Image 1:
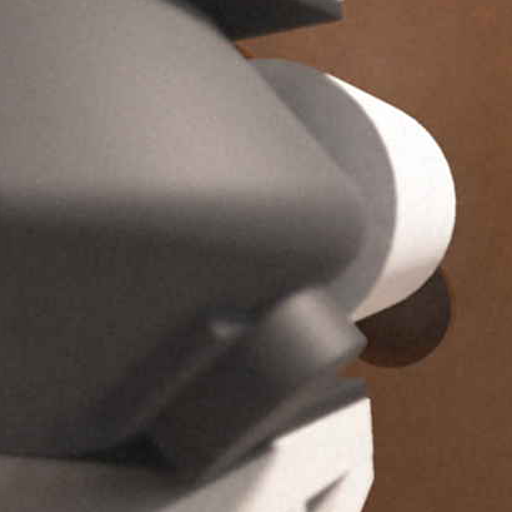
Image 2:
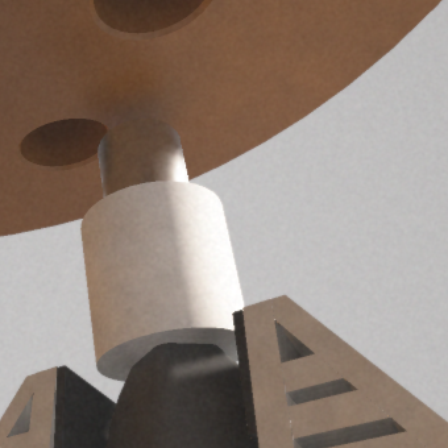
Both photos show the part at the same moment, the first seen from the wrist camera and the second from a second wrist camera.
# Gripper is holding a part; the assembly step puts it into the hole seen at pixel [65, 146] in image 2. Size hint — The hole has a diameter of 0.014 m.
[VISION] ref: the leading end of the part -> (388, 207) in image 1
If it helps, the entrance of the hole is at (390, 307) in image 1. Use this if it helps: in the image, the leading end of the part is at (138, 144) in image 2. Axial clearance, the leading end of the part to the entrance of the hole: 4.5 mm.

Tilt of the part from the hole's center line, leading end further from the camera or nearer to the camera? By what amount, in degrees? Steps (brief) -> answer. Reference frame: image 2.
If it were straight, the part would be seen about 61° from end-on
It's seen about 53° from end-on
Its rear end leans 61 - 53 = 8° nearer to the camera, so its leading end points further from the camera
So: further, 8 degrees
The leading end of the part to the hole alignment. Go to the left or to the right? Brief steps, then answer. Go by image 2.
Leading end at (138, 144), hole at (65, 146)
Gap along the axis ≈ 4.5 mm
Pushed straight in, it lands at (132, 118)
Its miss has a component of 71.3 px to the right
Scale that way ≈ 6.59 px/mm
Offset = 71.3 / 6.59 = 10.8 mm
So: left
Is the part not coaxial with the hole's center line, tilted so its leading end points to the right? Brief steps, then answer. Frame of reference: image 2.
Leading end at (138, 144)
30 mm back along its center line: (169, 333)
If it were straight, that would be at (184, 339)
The difference has a component of 14.9 px to the left
At about 7.64 px/mm, that's 14.9 / 7.64 = 2.0 mm
Its rear end leans asin(2.0 / 30) = 4° that way, so its leading end points to the right
So: yes
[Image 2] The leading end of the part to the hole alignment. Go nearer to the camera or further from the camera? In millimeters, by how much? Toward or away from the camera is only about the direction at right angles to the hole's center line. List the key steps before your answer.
Leading end at (138, 144), hole at (65, 146)
Gap along the axis ≈ 4.5 mm
Pushed straight in, it lands at (132, 118)
Its miss has a component of 12.5 px nearer to the camera
Scale that way ≈ 3.45 px/mm
Offset = 12.5 / 3.45 = 3.6 mm
So: further, 3.6 mm
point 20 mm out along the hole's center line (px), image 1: (364, 331)
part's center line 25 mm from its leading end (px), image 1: (303, 204)
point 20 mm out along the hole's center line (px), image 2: (89, 265)
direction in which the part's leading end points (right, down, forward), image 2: [-0.11, -0.90, 0.41]
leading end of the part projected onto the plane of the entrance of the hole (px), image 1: (392, 208)
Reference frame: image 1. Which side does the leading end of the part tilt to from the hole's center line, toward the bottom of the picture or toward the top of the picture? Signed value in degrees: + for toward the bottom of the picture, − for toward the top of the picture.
-1
